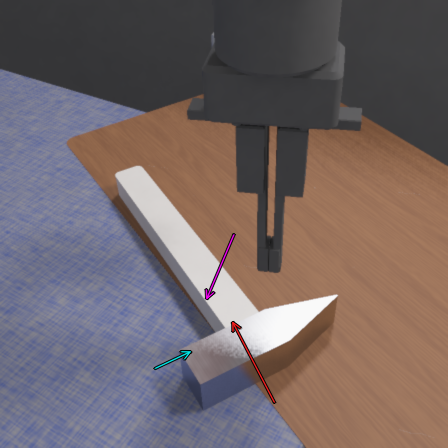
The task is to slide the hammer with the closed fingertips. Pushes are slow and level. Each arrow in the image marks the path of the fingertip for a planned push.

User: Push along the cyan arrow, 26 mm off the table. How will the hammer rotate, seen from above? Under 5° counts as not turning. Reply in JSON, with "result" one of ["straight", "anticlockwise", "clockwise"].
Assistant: {"result": "straight"}
